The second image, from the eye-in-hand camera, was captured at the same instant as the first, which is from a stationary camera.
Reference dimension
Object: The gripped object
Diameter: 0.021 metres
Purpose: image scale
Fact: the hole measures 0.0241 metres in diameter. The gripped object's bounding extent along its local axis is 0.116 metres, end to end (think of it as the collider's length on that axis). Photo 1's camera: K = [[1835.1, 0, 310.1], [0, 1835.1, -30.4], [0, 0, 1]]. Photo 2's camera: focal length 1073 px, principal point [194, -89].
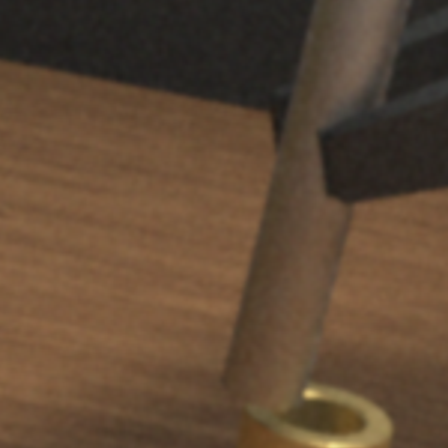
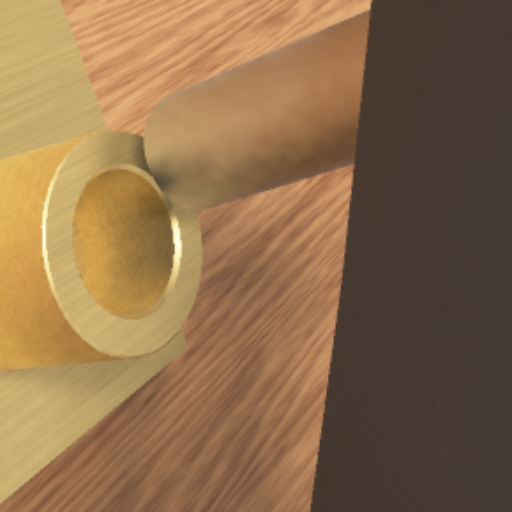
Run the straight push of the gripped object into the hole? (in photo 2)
Not yet. Swing the gripped object's back end 4° toward the bottom of the picture and 5° away from the viewer, pivoting on its tip. Move the gripped object 12 mm toward the bottom of the picture and 12 mm toward the viewer. Then slide it straight in.
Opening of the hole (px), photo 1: [318, 413]
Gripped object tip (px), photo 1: [262, 387]
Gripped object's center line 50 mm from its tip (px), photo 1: [310, 202]
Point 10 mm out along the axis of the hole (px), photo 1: [326, 375]
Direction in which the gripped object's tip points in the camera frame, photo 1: [-0.23, 0.94, 0.25]
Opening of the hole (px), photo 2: [129, 239]
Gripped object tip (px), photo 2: [189, 150]
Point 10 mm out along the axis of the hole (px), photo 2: [171, 231]
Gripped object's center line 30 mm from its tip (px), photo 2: [312, 105]
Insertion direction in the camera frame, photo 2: [-0.73, 0.32, 0.61]
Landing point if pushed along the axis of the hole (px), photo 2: [161, 158]
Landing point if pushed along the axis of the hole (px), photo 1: [257, 414]
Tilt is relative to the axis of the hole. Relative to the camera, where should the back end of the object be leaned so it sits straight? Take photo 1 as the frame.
Away from the camera
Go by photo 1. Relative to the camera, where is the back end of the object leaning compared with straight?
Toward the camera
